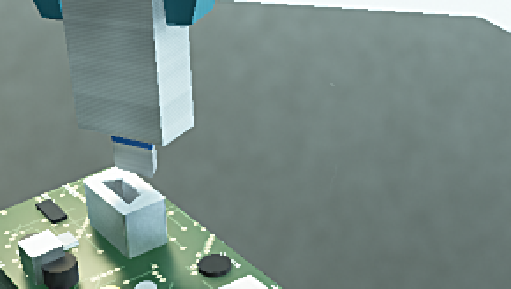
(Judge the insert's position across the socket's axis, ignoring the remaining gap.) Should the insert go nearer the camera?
Yes
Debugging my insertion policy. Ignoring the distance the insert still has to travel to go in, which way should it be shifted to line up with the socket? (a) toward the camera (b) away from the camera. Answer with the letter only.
a
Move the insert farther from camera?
No
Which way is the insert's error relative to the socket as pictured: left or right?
Right
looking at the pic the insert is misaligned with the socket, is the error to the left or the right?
to the right
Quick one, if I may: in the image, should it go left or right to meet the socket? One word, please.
left
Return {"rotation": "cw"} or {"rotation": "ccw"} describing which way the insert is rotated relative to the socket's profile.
{"rotation": "ccw"}
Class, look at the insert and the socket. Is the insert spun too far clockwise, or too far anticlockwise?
anticlockwise
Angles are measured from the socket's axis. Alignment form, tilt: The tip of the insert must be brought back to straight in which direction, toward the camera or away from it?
The tip must be brought back 3° away from the camera.
